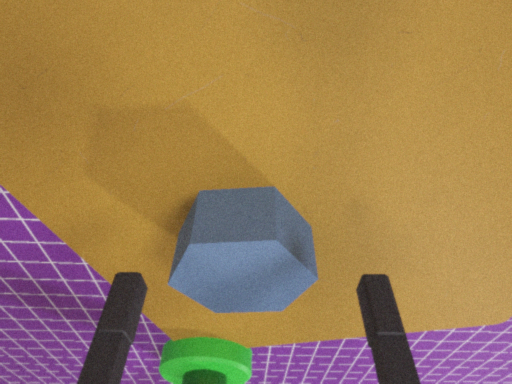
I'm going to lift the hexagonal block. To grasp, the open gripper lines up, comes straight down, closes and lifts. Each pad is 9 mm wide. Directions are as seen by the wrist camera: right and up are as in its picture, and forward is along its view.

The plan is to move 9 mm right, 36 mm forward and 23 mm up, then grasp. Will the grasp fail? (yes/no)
yes

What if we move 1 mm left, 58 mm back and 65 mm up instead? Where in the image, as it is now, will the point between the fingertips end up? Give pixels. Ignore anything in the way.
(244, 35)

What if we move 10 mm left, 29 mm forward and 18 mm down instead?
(231, 303)

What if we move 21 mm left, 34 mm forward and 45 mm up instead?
(207, 167)

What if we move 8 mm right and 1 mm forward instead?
(273, 280)

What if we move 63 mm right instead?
(418, 281)
